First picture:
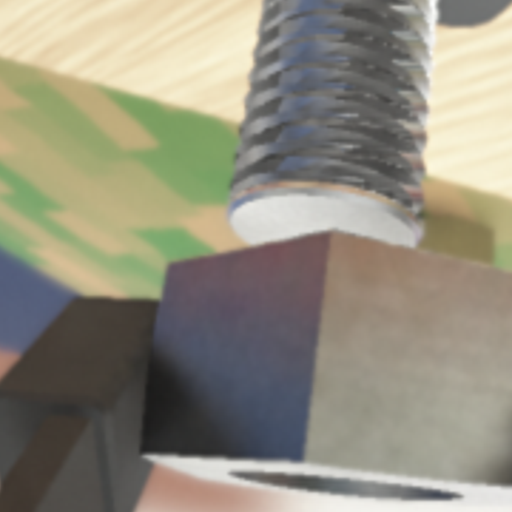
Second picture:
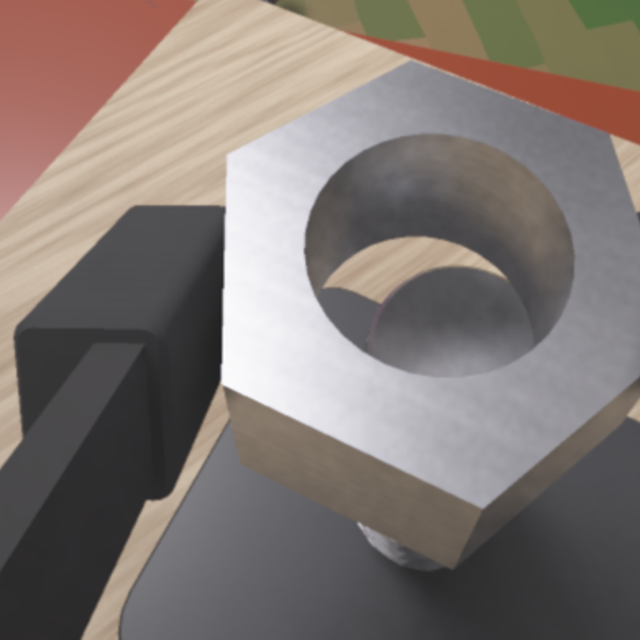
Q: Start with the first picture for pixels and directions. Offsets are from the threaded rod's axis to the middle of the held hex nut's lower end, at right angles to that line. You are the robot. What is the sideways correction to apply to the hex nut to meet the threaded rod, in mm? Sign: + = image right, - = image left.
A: -4.7 mm
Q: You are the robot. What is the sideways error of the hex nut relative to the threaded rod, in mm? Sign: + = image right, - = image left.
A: +4.7 mm
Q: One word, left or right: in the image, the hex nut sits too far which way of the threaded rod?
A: right
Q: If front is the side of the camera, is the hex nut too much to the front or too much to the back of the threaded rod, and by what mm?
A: Too much to the front, 2.4 mm.
